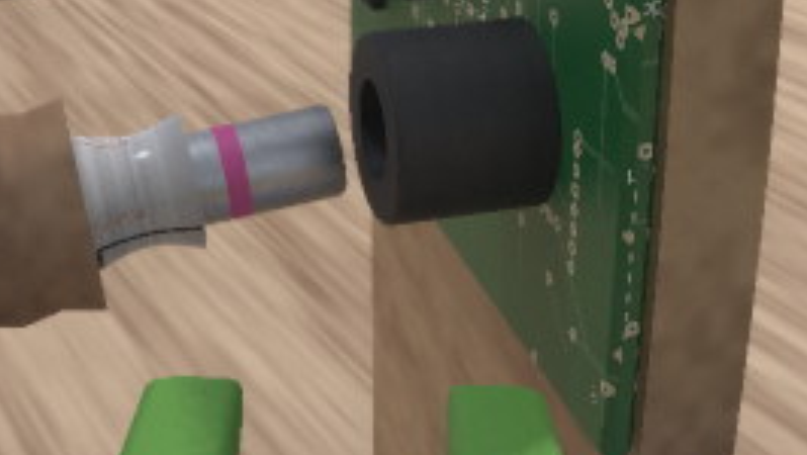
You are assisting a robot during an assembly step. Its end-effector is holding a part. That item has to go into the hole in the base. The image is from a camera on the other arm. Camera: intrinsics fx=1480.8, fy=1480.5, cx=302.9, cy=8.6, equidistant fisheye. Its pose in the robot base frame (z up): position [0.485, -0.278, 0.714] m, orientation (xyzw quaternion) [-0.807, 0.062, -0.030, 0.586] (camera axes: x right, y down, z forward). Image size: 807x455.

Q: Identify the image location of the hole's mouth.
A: (372, 129)
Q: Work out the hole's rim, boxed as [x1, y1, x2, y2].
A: [359, 78, 386, 180]
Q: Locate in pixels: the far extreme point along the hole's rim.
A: (360, 131)
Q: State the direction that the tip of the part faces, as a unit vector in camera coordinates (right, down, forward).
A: [0.96, -0.20, 0.17]
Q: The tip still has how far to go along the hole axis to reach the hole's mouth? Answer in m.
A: 0.0023 m
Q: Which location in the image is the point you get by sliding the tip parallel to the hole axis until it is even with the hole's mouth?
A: (358, 146)
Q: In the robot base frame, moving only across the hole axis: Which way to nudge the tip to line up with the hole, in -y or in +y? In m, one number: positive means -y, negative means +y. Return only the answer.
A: 0.0047
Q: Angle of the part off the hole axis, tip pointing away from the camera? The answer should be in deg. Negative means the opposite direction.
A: -2.2
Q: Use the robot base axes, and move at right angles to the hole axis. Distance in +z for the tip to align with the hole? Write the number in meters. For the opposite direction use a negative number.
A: 0.0036
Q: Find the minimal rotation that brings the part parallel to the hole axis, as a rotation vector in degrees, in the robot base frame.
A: [-1, 6, 0]
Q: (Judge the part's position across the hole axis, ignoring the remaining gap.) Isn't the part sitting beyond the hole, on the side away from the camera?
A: Yes
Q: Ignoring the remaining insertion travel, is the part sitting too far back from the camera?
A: Yes.
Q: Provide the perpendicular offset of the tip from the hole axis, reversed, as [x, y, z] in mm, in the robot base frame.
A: [0.4, -4.7, 3.6]
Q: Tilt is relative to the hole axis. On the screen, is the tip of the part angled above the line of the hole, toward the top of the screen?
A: Yes
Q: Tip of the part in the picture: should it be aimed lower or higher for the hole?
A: lower
